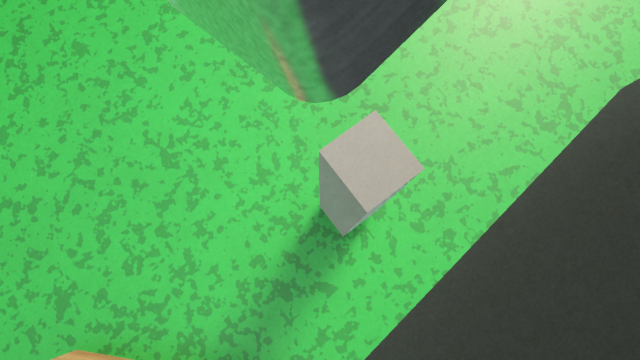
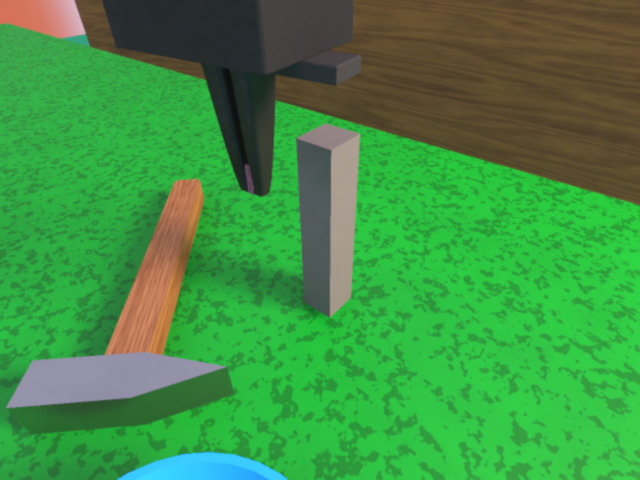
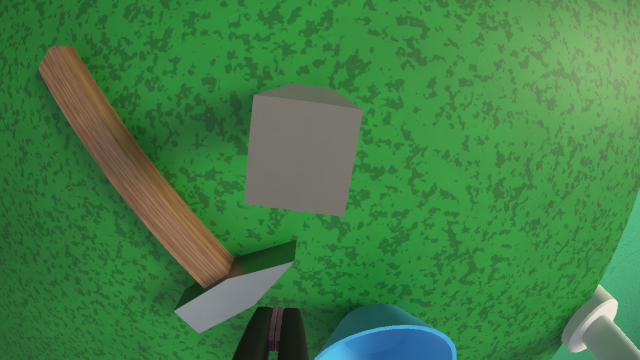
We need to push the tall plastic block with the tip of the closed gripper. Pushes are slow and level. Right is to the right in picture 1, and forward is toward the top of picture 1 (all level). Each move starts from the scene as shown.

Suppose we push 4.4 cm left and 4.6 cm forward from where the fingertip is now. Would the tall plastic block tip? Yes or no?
Yes

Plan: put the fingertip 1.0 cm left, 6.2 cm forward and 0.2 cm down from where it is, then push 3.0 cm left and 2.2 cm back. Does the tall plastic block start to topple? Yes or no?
Yes
